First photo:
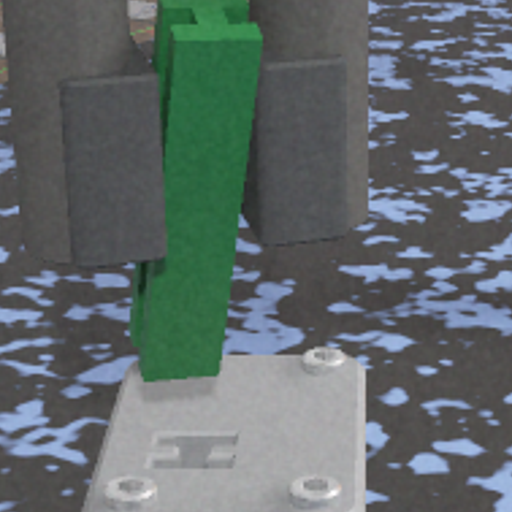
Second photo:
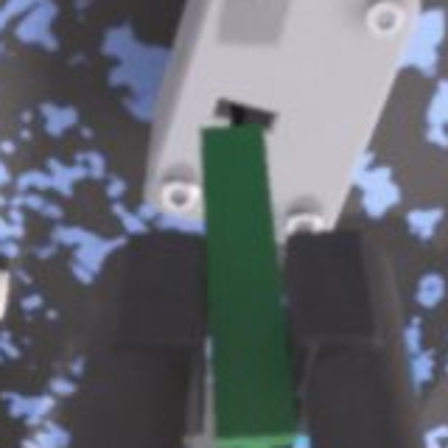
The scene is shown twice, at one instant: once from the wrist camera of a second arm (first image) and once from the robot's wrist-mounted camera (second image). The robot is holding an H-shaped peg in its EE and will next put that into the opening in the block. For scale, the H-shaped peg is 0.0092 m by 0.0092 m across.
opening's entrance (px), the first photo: [192, 449]
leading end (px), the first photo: [173, 353]
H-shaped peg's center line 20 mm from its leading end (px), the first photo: [187, 224]
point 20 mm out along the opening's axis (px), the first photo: [186, 296]
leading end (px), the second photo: [231, 146]
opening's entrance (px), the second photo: [238, 131]
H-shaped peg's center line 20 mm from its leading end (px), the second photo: [240, 259]
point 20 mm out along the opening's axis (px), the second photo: [240, 198]
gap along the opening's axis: 11.4 mm
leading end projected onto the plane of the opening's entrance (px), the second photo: [230, 111]
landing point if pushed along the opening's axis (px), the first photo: [177, 438]

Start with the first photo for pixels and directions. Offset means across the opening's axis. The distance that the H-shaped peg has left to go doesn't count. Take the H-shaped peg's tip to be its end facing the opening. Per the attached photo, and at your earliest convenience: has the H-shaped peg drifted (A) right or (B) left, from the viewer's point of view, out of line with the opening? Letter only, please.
B

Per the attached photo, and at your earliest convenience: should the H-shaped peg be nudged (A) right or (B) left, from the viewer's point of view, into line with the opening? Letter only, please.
A

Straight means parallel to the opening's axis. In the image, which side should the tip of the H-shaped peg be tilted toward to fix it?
Right

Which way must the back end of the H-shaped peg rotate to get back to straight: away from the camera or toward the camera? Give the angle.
Away from the camera, 20°

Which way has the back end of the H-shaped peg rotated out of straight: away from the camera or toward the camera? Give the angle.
Toward the camera, 20°

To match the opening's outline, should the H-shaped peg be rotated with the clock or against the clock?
with

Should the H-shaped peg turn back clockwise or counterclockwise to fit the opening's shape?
clockwise

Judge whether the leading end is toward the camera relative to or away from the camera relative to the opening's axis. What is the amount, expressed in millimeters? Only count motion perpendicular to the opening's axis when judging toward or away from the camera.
3.3 mm away

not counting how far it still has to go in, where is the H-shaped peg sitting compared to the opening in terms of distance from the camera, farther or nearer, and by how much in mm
farther, 3.3 mm

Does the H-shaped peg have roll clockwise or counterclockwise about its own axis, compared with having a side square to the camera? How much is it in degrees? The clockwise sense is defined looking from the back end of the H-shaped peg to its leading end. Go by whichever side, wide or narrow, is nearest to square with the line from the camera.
16 deg counterclockwise

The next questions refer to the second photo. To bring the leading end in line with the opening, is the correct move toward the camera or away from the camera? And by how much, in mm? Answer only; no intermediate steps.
3.6 mm away

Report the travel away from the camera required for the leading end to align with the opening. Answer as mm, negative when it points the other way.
3.6
